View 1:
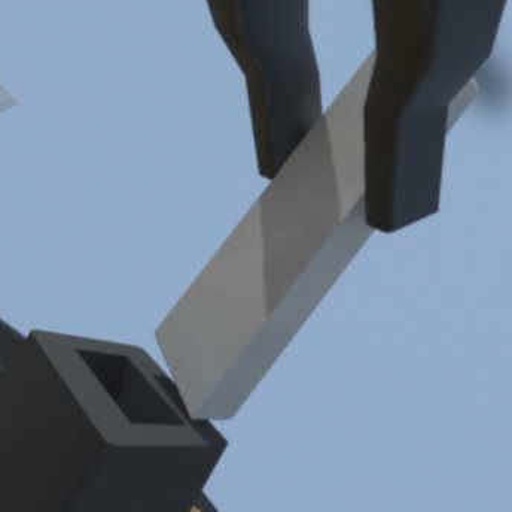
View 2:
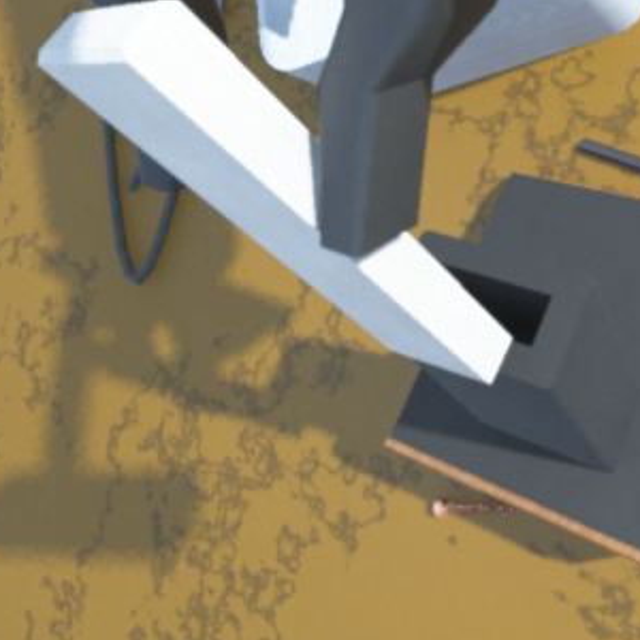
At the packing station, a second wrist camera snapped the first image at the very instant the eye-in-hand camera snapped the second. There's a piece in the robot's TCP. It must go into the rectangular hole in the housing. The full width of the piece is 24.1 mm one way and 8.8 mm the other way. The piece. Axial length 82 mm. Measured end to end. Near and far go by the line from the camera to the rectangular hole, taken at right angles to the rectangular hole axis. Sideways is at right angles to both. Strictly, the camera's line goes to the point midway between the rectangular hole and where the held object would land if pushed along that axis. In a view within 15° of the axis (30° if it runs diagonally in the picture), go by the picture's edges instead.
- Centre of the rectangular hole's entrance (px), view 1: (128, 385)
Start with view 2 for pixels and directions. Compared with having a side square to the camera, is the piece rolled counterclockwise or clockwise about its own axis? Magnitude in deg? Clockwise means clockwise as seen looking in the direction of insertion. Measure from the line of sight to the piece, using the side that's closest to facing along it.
Counterclockwise, 19°
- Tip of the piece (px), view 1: (187, 379)
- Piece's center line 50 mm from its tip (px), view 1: (340, 179)
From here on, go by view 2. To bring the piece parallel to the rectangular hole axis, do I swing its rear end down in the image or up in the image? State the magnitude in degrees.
Down, 7°
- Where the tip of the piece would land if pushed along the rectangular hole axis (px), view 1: (179, 391)
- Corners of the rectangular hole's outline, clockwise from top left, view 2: (435, 261), (552, 295), (531, 347), (413, 307)
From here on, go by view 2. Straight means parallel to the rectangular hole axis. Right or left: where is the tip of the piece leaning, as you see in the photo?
right
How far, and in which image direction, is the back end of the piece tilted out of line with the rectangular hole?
10° to the left
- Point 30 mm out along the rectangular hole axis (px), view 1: (219, 239)
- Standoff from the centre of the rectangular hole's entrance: 2.6 mm
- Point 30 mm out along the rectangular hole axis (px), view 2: (424, 226)
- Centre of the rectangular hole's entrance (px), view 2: (481, 301)
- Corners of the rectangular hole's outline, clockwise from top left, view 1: (74, 348), (126, 356), (186, 425), (130, 423)
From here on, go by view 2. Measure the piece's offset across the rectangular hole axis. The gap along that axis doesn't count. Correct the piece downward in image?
No
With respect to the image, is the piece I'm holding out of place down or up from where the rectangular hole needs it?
down
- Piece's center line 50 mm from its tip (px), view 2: (277, 190)
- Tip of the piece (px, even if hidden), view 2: (452, 347)
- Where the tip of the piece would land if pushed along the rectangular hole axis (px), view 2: (456, 352)
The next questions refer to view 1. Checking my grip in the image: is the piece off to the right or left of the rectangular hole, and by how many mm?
Right, 8.6 mm
